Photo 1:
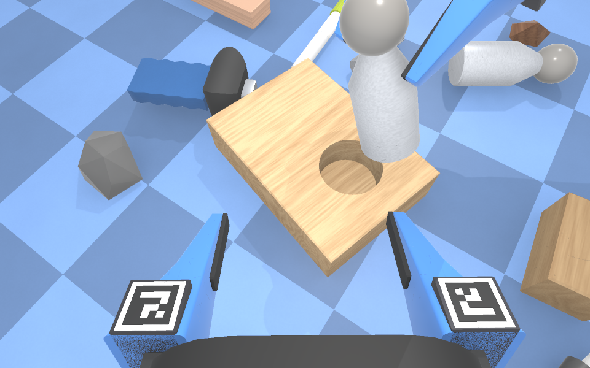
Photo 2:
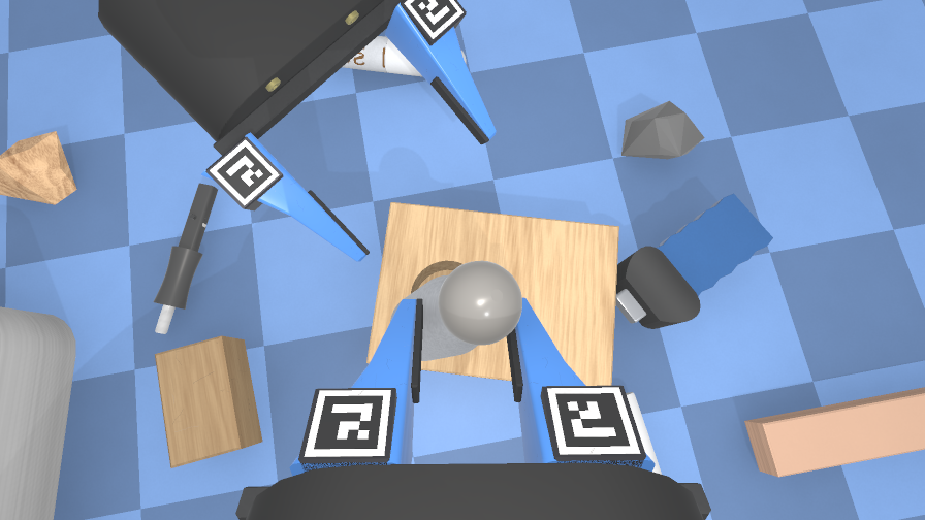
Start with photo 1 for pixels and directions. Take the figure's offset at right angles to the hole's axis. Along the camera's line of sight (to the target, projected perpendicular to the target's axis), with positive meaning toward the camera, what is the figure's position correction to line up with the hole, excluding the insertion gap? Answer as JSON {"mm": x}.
{"mm": 8.1}

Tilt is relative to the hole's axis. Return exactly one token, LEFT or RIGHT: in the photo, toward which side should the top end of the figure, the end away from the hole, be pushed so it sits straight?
RIGHT

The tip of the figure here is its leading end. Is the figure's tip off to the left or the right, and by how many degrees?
The right, 18.2°

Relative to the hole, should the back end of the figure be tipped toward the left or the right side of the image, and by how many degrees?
Toward the right side, 18.2 degrees

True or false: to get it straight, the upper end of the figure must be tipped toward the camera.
True

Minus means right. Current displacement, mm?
-13.4 mm

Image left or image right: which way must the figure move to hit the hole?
Image left

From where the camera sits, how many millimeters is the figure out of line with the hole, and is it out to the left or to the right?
13.4 mm, to the right
